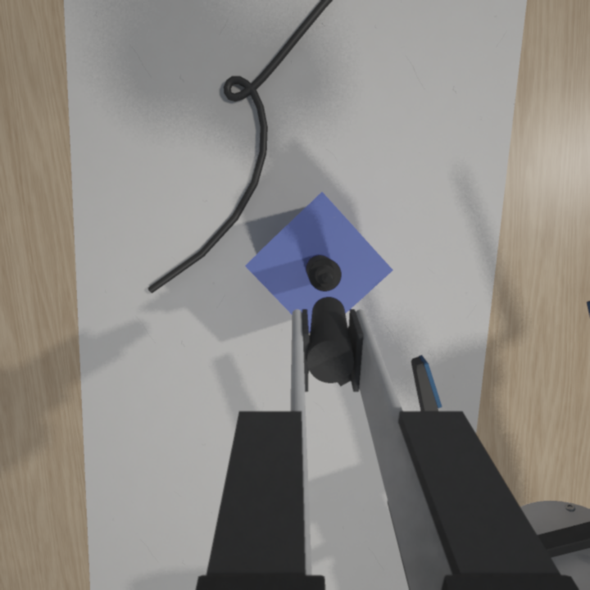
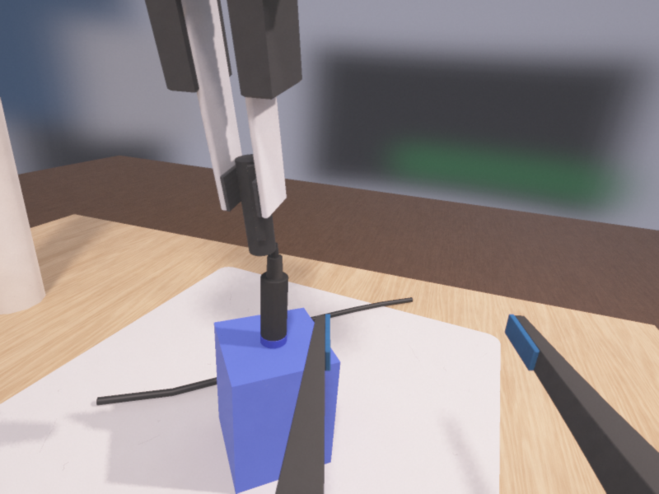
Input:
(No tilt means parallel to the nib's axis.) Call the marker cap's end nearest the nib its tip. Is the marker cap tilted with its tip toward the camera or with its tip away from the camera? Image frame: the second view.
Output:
It's tilted 4° with its tip away from the camera.

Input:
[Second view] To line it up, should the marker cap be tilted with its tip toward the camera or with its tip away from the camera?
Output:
Tilt it 4° with its tip toward the camera.

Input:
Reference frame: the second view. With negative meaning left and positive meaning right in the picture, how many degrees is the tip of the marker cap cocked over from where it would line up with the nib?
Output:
7°

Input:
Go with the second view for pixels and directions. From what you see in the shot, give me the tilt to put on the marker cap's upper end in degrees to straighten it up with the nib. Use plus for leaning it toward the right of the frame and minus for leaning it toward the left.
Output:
7°

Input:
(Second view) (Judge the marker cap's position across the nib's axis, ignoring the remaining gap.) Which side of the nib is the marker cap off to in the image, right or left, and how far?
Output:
Left, 6.7 mm

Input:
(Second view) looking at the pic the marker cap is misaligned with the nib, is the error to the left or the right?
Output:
to the left

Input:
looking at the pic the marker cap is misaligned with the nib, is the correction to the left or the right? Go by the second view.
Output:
to the right

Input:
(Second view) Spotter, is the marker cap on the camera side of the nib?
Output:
Yes

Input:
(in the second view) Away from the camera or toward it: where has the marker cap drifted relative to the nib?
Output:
Toward it

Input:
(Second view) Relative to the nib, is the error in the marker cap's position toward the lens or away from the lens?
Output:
Toward the lens
